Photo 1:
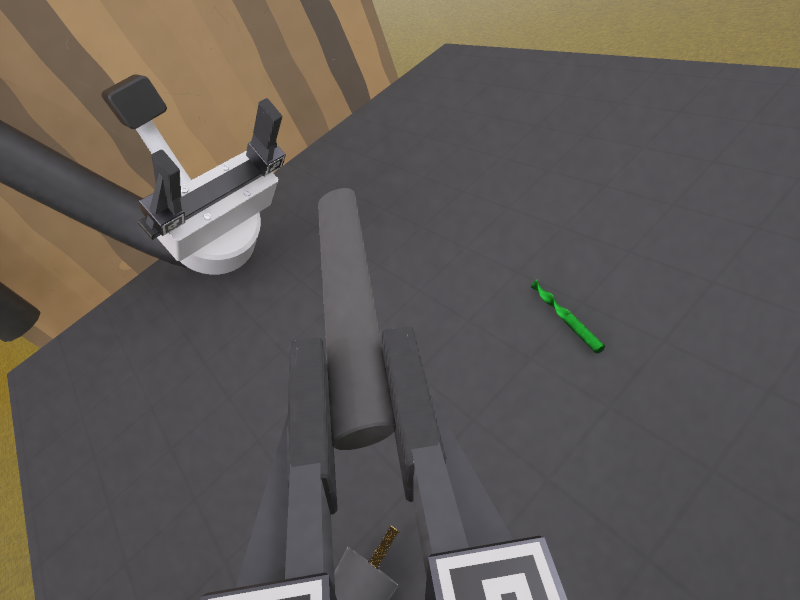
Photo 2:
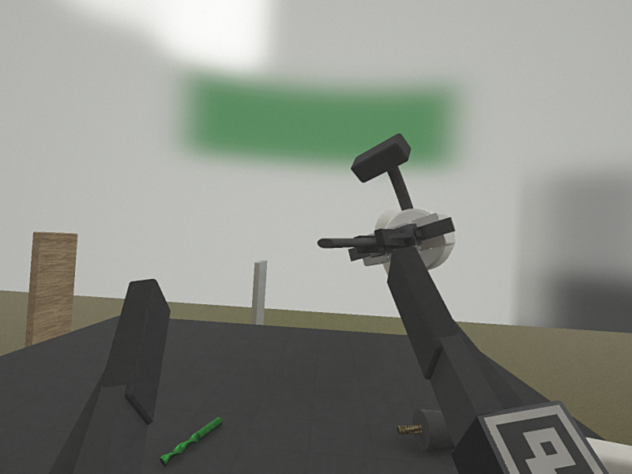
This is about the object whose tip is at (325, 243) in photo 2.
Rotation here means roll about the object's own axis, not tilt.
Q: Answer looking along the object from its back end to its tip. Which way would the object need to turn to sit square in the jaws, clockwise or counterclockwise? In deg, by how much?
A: clockwise, 19 deg
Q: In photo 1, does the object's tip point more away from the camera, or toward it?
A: away
